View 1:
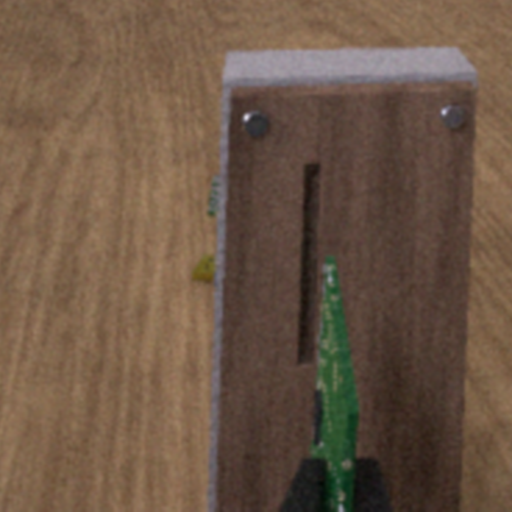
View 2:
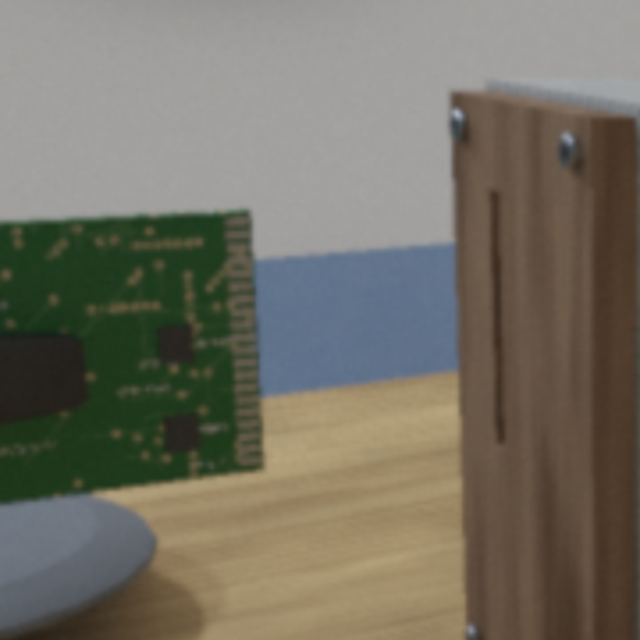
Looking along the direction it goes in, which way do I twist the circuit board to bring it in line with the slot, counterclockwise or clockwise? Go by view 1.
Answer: Twist it 2.2° counterclockwise.
